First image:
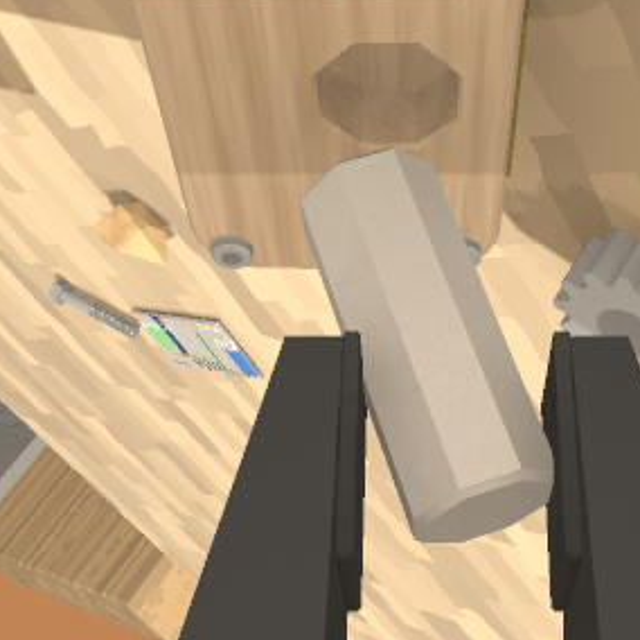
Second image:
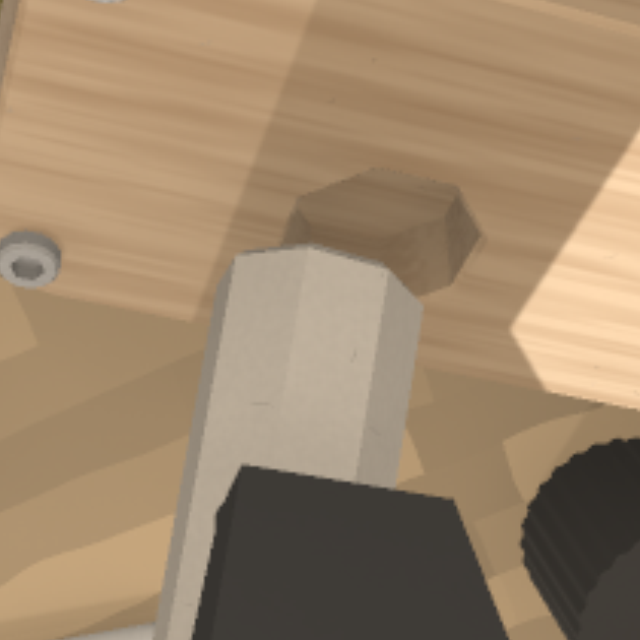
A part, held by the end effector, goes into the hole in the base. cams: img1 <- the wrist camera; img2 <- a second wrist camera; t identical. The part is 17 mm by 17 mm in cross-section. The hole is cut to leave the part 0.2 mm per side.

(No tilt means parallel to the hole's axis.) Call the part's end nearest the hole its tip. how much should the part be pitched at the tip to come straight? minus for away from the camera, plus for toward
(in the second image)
-16.5°
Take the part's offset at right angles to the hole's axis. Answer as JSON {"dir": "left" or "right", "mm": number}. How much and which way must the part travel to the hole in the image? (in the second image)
{"dir": "right", "mm": 5}
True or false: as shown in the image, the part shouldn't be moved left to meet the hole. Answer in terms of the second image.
True
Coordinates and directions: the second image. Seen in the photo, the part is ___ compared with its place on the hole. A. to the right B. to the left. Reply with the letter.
B
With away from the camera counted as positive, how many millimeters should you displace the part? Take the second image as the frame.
5 mm
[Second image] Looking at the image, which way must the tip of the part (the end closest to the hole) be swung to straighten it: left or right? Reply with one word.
left
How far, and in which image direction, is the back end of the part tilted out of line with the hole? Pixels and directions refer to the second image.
10.8° to the left
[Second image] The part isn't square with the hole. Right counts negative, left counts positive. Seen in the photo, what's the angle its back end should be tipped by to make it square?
-10.8°
